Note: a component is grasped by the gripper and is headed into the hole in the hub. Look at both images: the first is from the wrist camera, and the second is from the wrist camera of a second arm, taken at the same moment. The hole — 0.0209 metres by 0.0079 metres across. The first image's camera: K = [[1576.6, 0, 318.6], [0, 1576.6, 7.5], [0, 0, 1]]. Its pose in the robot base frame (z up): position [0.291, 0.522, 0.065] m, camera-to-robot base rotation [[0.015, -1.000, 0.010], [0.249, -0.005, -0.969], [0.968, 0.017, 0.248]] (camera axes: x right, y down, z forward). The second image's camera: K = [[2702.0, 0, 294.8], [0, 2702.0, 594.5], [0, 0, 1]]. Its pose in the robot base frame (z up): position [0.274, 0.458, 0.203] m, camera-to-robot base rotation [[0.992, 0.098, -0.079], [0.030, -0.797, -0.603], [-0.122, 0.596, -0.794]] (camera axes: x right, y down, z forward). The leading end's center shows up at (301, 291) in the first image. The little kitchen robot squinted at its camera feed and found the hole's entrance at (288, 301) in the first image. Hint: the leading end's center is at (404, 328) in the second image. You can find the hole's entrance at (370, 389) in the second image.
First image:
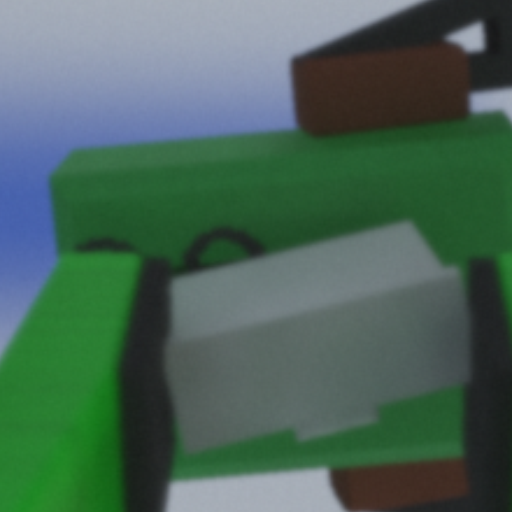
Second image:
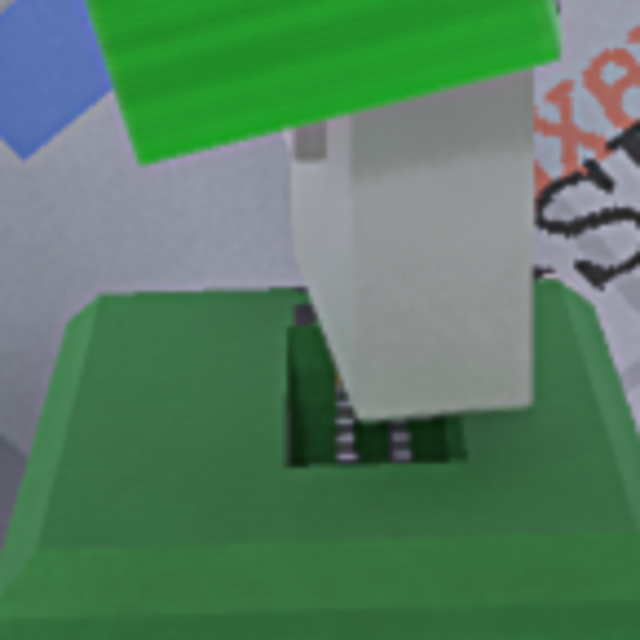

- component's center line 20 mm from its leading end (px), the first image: (323, 362)
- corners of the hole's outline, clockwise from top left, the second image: (287, 327), (445, 322), (468, 461), (284, 467)
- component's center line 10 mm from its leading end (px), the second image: (401, 117)
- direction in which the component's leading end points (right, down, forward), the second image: [0.03, 0.89, 0.46]
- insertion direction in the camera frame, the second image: [0.03, 0.92, 0.38]
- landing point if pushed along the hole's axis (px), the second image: (405, 396)
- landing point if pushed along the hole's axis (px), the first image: (301, 281)
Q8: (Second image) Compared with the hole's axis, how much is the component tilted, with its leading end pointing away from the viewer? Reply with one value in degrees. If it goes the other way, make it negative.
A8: 5
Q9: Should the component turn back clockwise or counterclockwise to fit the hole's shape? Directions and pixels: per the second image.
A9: clockwise
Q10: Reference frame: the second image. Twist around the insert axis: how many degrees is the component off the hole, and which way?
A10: 8°, counterclockwise
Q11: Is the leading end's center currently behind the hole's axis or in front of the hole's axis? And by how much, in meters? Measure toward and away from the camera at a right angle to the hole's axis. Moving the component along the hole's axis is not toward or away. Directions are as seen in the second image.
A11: in front, 0.0012 m
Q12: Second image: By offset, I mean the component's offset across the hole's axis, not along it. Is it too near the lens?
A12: Yes
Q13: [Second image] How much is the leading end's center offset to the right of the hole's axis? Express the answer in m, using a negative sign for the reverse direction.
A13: 0.0016
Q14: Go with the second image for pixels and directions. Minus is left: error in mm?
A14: 1.6 mm
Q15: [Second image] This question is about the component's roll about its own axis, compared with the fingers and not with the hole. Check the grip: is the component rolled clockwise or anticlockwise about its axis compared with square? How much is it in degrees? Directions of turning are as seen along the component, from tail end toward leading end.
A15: anticlockwise, 13°
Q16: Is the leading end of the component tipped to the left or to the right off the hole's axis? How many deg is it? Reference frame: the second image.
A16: 0°
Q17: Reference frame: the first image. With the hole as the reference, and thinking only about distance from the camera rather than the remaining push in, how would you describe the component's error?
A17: Closer to the camera than the target
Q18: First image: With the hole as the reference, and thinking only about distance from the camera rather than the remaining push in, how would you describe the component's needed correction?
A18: Further from the camera
